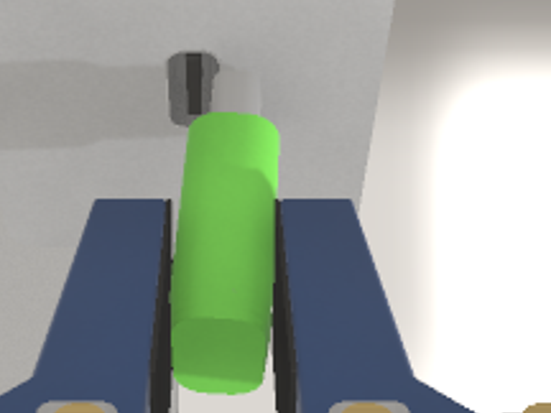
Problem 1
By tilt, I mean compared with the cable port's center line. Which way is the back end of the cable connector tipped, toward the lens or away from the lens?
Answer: Toward the lens
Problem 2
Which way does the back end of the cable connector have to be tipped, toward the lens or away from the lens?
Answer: Away from the lens
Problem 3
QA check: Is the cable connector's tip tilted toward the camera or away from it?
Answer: The tip is tilted 3° away from the camera.
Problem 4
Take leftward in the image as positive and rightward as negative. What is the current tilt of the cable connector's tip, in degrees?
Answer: -4°
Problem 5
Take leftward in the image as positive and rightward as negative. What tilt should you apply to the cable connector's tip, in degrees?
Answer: 4°
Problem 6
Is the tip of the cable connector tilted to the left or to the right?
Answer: The tip is tilted to the right.
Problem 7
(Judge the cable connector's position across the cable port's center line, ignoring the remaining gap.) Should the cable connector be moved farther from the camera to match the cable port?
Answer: No
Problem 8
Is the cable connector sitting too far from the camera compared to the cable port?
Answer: Yes
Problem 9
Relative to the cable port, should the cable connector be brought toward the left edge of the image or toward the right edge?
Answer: It should be brought toward the left edge.
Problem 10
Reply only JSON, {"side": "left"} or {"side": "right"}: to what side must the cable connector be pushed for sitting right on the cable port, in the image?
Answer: {"side": "left"}
